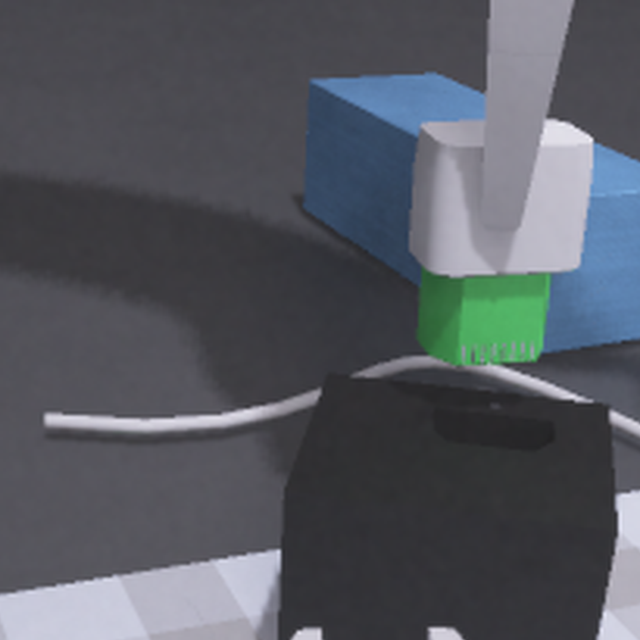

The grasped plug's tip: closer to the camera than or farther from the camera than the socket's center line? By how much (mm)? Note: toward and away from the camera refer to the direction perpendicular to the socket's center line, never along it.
12 mm farther
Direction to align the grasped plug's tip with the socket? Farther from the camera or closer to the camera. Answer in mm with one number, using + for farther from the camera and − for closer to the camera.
-12
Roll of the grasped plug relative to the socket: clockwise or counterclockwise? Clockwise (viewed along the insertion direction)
Counterclockwise
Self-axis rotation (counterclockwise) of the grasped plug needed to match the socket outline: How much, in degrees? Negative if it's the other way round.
-23
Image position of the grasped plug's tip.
[484, 350]
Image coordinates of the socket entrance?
[492, 430]
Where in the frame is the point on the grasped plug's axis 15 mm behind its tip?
[492, 271]
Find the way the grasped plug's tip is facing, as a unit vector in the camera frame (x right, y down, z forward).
[-0.04, 0.86, 0.51]
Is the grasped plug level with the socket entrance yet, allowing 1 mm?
No
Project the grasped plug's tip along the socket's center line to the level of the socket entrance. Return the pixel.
[477, 401]
